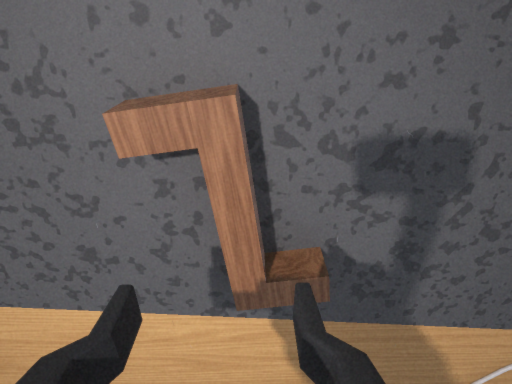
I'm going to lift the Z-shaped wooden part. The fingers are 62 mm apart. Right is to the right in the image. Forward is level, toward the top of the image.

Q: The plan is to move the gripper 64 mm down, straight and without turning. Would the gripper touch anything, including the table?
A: No

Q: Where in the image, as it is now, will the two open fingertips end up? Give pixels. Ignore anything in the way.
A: (174, 215) and (280, 214)

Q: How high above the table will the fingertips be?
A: 9 mm
